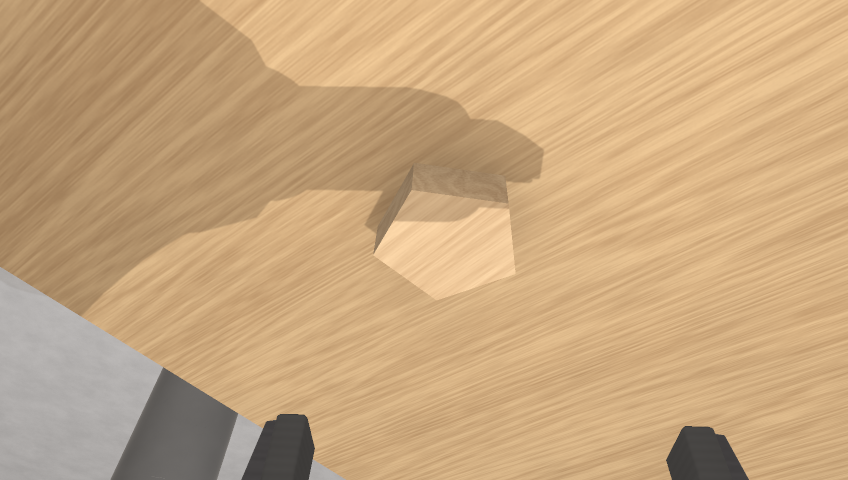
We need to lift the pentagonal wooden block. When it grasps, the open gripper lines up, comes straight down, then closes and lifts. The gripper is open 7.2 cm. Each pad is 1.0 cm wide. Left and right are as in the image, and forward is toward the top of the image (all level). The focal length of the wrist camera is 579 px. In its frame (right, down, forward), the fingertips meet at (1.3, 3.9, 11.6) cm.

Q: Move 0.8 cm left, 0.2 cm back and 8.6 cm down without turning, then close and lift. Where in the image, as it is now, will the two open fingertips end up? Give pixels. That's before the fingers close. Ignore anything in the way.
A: (337, 191) and (565, 195)

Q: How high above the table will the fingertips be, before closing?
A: 0.6 cm

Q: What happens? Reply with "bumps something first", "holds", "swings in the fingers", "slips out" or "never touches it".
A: holds
